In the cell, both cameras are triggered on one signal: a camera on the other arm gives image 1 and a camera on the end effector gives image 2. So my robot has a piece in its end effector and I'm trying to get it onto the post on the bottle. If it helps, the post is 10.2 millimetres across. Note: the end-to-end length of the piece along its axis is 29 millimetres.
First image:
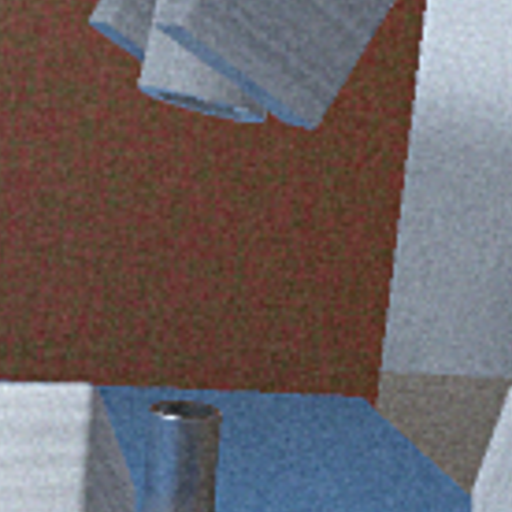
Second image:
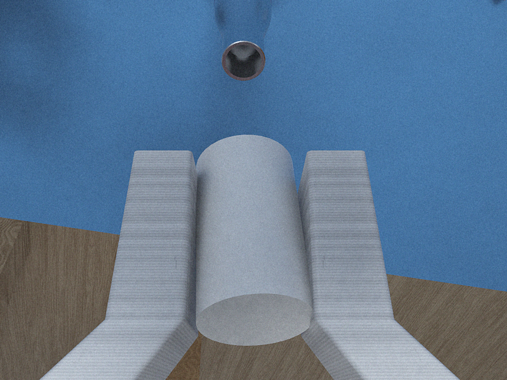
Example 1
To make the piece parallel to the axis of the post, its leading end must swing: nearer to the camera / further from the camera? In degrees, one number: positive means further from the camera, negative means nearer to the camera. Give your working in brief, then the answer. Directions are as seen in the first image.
If it were straight, the piece would be seen about 89° from end-on
It's seen about 96° from end-on
Its rear end leans 96 - 89 = 7° further from the camera, so its leading end points nearer to the camera
Final answer: 7
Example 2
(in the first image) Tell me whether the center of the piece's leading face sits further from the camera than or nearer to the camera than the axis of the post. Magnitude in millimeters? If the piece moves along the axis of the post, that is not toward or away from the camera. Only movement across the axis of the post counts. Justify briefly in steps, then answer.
The first image: leading end at [201, 105], post at [185, 409]
The second image: leading end at [244, 167], post at [243, 61]
Let g be the gap along the axis, d the offset away from the first image's camera, and s the offset to the right in the first image
s ≈ -0.9 mm
In the first image it looks 39.2 mm out along the axis: 0.97 g + 0.25 d = 39.2
In the second image it looks -0.1 mm across the axis (right is positive): 0.92 d - 0.38 s = -0.1
Solving: g = 40.5 mm, d = -0.5 mm
Final answer: nearer, 0.5 mm
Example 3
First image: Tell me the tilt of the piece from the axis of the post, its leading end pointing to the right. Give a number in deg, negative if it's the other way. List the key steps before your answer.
Leading end at [201, 105]
10 mm back along its center line: [219, 27]
If it were straight, that would be at [208, 23]
The difference has a component of 11.7 px to the right
At about 7.91 px/mm, that's 11.7 / 7.91 = 1.5 mm
Its rear end leans asin(1.5 / 10) = 9° that way, so its leading end points to the left
Final answer: -9
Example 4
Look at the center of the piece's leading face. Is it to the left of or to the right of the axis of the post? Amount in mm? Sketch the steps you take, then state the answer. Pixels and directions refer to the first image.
Leading end at [201, 105], post at [185, 409]
Gap along the axis ≈ 40.6 mm
Pushed straight on, it lands at [179, 409]
Its miss has a component of 6.8 px to the left
Scale that way ≈ 7.21 px/mm
Offset = 6.8 / 7.21 = 0.9 mm
Final answer: left, 0.9 mm
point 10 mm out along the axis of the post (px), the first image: [191, 339]
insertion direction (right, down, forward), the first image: [-0.10, 0.95, 0.29]
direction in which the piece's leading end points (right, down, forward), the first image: [-0.24, 0.96, 0.17]
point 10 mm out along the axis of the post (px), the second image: [243, 83]
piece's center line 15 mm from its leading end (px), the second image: [249, 239]
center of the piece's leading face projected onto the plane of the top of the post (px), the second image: [243, 57]
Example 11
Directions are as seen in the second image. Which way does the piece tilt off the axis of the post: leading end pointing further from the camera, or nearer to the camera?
nearer
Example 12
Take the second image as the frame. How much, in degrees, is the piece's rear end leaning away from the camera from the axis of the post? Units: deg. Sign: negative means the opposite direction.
10
